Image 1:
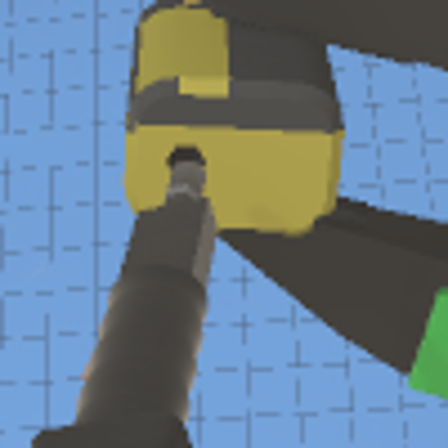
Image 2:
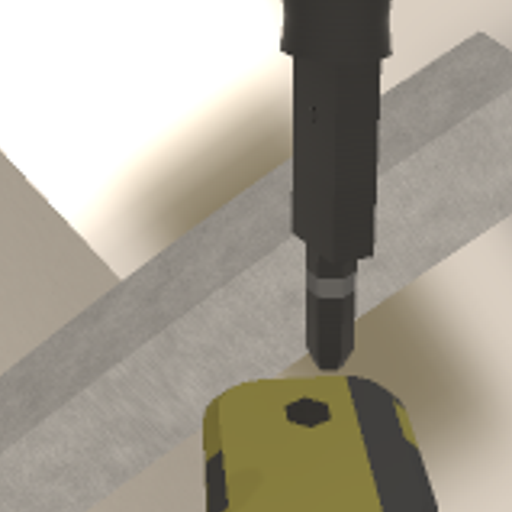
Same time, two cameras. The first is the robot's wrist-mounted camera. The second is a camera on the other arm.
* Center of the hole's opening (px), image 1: x=186, y=162
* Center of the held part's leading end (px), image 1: x=190, y=169
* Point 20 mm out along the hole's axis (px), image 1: x=185, y=235
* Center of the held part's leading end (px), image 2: x=329, y=365
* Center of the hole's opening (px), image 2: x=307, y=412
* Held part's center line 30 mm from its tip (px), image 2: x=335, y=74
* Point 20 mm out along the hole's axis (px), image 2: x=315, y=244
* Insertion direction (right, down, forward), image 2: [-0.03, 0.73, 0.68]
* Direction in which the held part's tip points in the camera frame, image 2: [-0.01, 0.80, 0.60]
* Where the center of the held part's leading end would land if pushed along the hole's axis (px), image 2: x=326, y=413
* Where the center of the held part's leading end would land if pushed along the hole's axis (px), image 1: x=190, y=148

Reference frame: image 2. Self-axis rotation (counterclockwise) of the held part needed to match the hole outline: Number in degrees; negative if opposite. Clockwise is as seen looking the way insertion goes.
-19

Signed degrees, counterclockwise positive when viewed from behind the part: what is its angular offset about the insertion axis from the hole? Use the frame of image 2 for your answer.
+19

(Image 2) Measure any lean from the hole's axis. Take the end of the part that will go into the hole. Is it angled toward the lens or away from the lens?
Toward the lens

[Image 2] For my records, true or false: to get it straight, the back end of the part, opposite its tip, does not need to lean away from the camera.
True

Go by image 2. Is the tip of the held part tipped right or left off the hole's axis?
Right

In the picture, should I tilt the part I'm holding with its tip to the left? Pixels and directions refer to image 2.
Yes
